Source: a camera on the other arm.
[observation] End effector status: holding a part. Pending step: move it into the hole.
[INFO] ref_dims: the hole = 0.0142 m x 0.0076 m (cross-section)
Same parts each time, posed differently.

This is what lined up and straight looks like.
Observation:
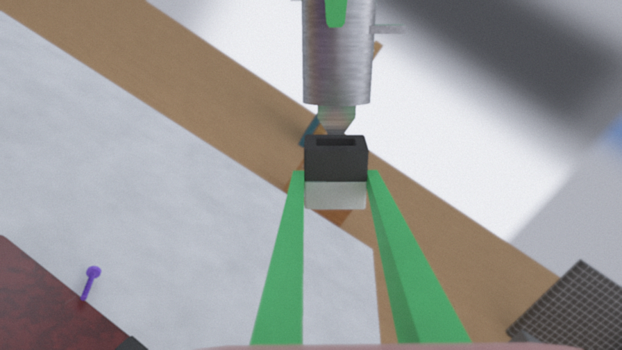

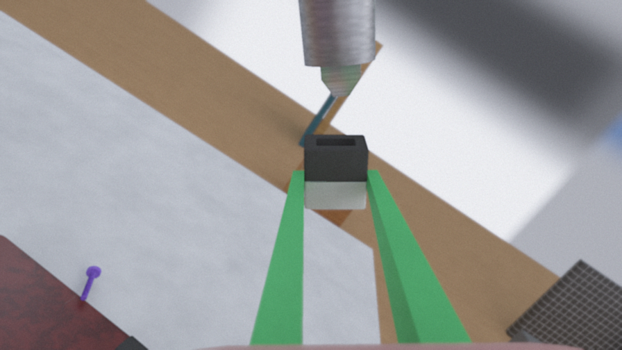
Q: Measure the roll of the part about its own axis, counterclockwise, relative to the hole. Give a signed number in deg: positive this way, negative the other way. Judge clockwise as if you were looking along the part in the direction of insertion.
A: 0
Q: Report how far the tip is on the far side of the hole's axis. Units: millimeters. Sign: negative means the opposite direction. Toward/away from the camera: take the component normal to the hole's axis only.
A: 0

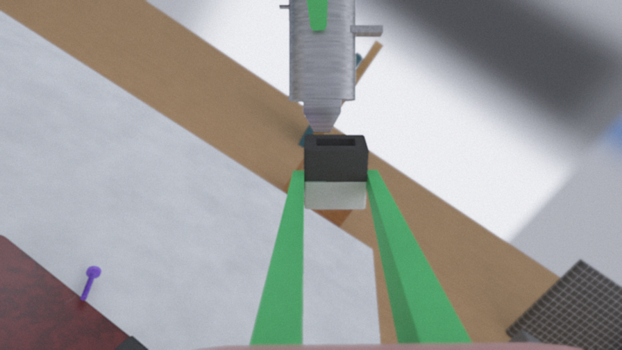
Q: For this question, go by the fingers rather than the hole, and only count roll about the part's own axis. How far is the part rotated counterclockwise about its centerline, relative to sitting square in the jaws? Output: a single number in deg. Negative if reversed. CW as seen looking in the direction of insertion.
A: 0
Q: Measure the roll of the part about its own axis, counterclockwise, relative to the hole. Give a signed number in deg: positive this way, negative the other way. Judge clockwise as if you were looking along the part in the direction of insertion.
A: 0
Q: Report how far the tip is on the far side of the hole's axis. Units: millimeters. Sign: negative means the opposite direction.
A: -2

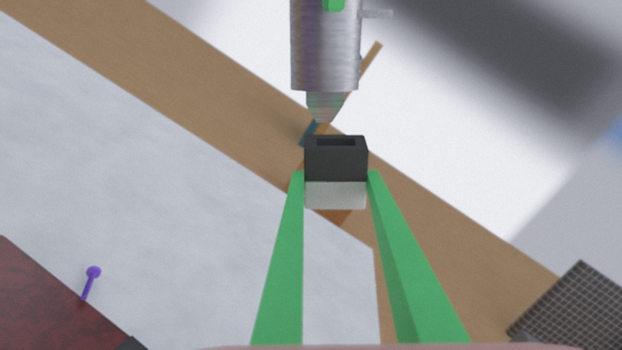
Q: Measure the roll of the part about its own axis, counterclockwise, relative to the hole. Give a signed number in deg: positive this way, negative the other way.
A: 2
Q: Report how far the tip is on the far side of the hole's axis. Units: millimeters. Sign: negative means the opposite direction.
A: 0

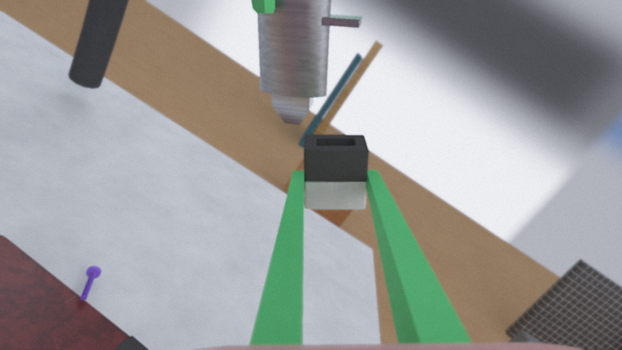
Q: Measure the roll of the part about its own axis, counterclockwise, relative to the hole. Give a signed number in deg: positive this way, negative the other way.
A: -12
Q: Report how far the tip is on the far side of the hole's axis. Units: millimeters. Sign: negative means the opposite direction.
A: 1
